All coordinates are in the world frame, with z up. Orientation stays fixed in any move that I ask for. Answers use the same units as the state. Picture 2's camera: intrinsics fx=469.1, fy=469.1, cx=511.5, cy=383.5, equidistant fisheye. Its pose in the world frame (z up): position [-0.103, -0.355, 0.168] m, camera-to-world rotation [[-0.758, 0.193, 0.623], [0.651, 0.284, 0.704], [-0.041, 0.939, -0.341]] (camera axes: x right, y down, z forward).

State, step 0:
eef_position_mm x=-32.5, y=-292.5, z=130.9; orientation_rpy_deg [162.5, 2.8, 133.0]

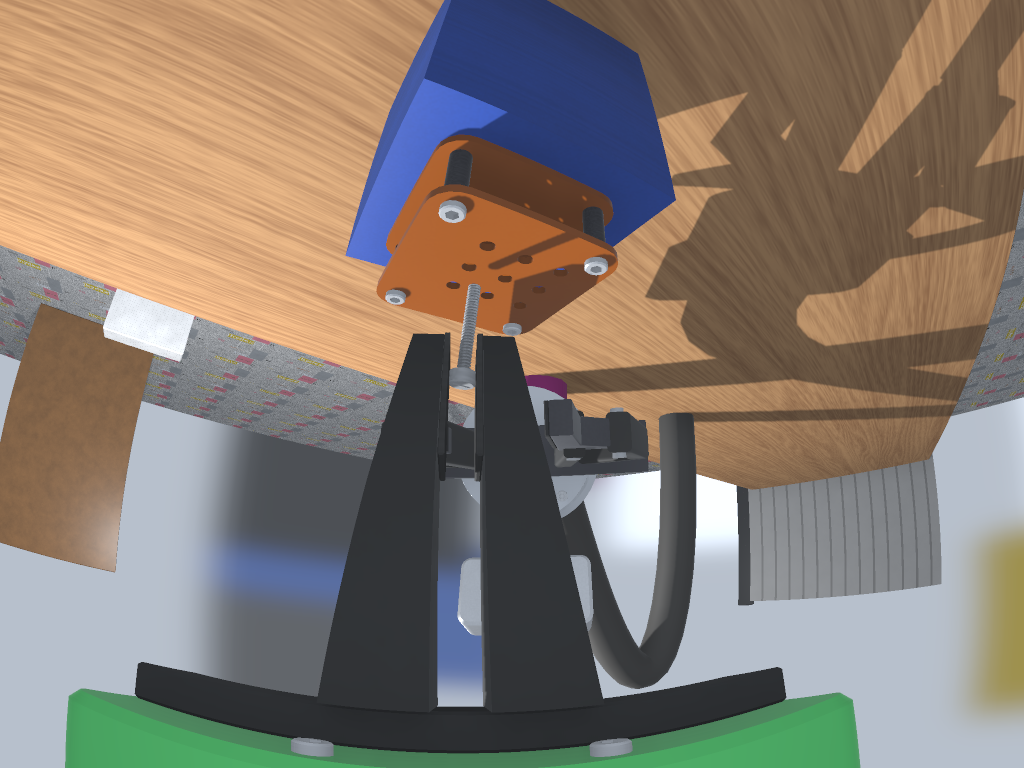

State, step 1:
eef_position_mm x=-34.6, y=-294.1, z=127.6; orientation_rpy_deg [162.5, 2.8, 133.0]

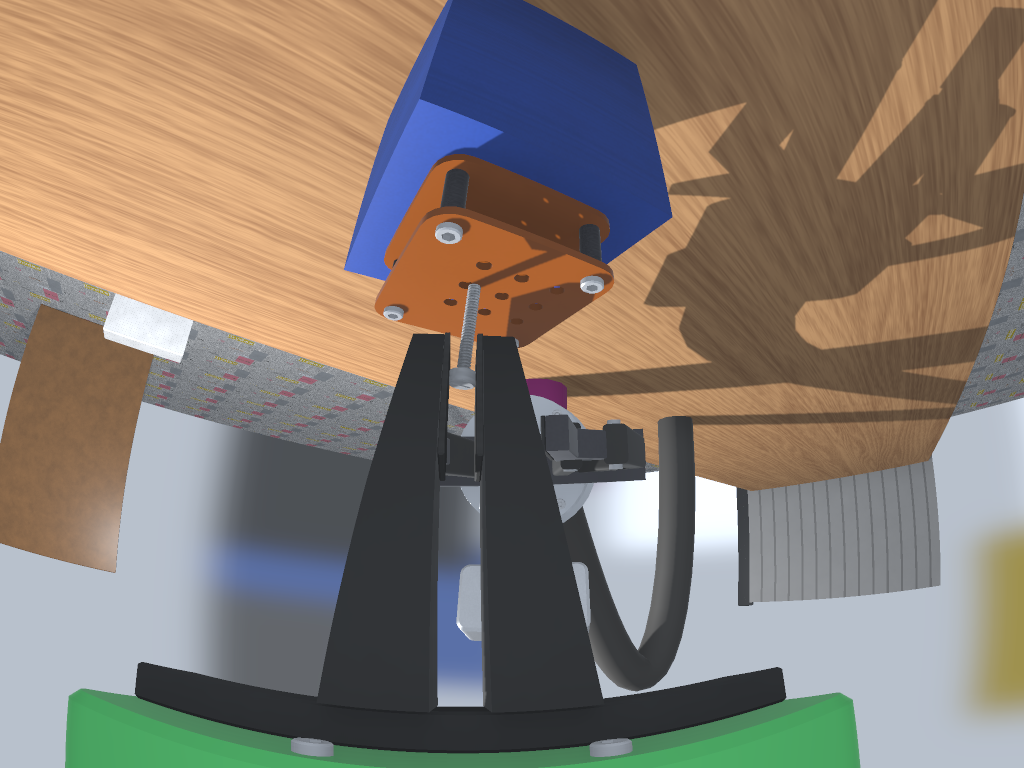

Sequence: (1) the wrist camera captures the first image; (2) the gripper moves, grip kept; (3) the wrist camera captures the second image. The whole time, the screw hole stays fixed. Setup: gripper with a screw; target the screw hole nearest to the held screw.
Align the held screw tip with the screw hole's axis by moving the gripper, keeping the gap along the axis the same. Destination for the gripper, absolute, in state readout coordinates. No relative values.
x=-33.3, y=-295.6, z=127.6
